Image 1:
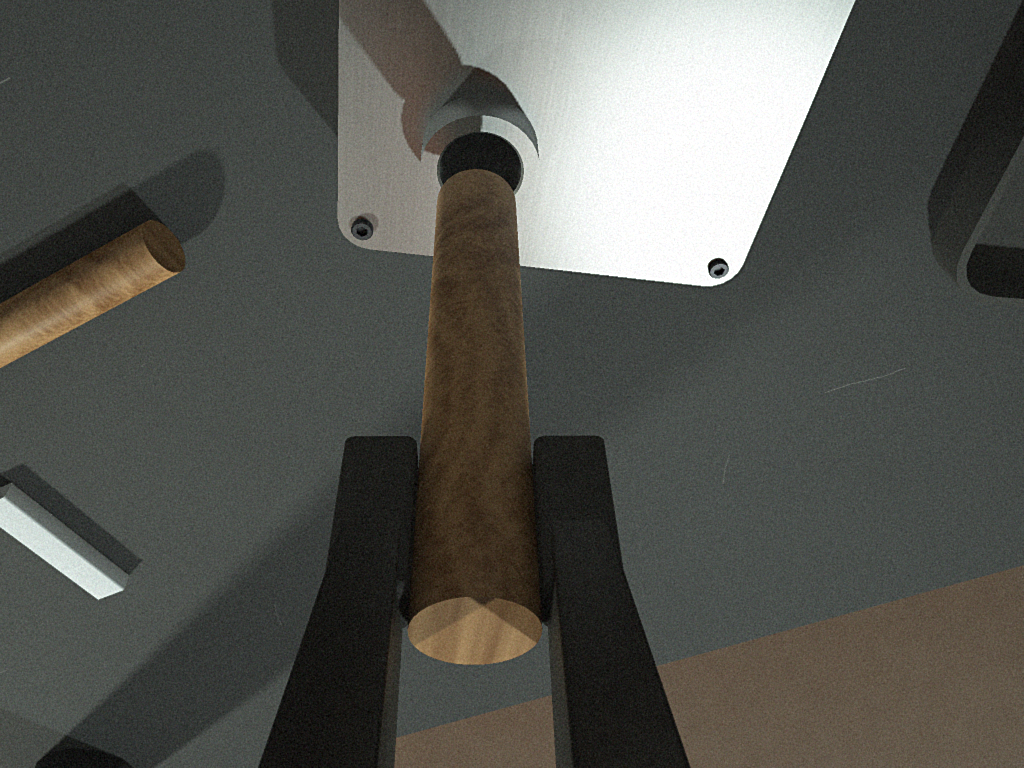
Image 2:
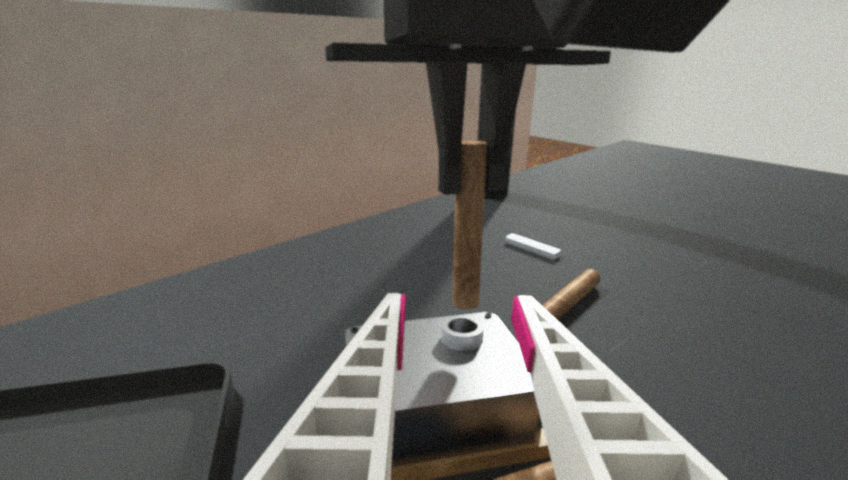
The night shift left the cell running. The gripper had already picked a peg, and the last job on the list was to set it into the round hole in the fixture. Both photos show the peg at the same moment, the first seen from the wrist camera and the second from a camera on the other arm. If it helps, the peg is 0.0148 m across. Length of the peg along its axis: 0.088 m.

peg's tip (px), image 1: (476, 204)
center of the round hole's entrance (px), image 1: (480, 172)
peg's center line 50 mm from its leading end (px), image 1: (475, 392)
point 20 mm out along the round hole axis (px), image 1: (480, 227)
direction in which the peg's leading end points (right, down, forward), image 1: [-0.03, -0.70, 0.72]
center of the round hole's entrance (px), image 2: (462, 325)
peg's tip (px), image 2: (465, 303)
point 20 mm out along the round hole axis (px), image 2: (463, 293)
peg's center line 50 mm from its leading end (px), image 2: (468, 216)
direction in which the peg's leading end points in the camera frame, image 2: [0.00, 0.95, 0.32]
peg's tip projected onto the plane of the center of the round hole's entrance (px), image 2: (465, 326)
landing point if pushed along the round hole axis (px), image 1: (476, 166)
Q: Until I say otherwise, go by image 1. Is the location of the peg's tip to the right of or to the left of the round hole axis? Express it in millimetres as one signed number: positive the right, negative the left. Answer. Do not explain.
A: -1
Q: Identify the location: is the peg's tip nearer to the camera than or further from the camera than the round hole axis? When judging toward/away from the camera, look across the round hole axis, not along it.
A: nearer
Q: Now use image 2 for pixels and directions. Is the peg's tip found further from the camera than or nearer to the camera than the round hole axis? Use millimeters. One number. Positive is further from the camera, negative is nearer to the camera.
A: -1
